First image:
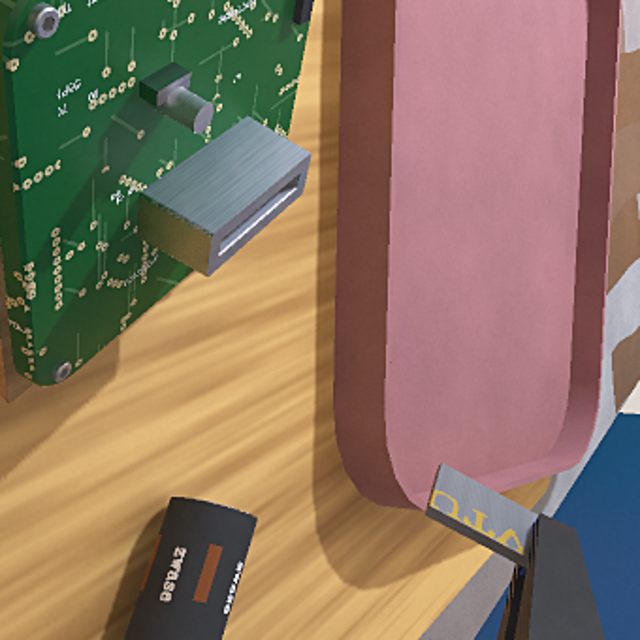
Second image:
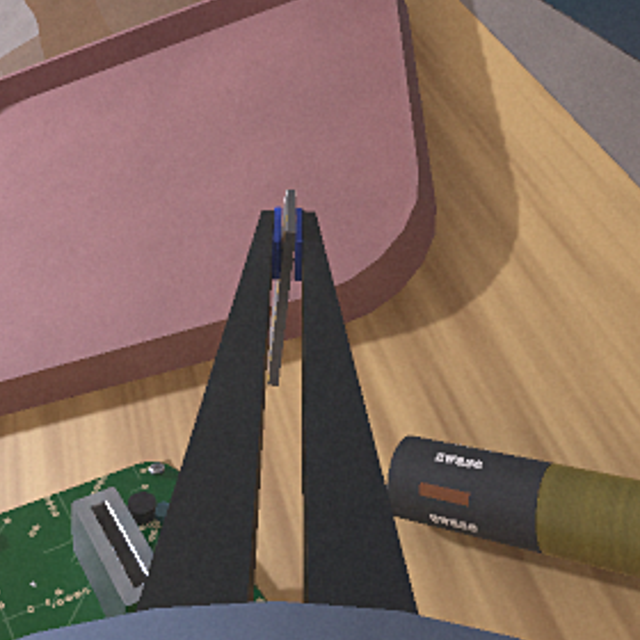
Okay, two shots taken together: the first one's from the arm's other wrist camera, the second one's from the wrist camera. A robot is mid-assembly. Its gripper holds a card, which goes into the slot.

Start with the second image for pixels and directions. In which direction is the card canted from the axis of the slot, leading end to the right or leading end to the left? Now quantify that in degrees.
2.1 degrees left
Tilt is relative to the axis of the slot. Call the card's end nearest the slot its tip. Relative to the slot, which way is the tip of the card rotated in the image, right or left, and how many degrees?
Left, 2.1 degrees
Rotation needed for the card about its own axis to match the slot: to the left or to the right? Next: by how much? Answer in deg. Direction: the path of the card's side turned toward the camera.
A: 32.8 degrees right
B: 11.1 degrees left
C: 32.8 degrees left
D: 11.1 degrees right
A
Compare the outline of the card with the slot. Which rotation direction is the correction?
Counterclockwise
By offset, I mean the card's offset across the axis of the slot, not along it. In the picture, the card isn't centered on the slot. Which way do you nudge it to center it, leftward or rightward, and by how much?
Leftward, 31 mm
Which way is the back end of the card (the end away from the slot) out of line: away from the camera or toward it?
Away from the camera
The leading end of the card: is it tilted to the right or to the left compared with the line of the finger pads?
Left
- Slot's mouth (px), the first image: (261, 212)
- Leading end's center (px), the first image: (433, 486)
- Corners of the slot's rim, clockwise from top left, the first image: (222, 240), (299, 174), (296, 188), (220, 254)
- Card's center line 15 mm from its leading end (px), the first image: (498, 521)
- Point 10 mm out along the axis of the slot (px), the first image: (309, 240)
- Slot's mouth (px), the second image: (119, 542)
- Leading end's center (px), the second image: (274, 355)
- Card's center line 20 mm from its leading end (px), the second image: (284, 265)
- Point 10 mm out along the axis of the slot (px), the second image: (120, 507)
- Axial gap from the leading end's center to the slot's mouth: 53 mm
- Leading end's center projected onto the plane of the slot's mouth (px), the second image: (256, 549)
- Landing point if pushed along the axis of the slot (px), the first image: (196, 353)
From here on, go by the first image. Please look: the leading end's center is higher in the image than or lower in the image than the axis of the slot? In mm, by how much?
29 mm lower
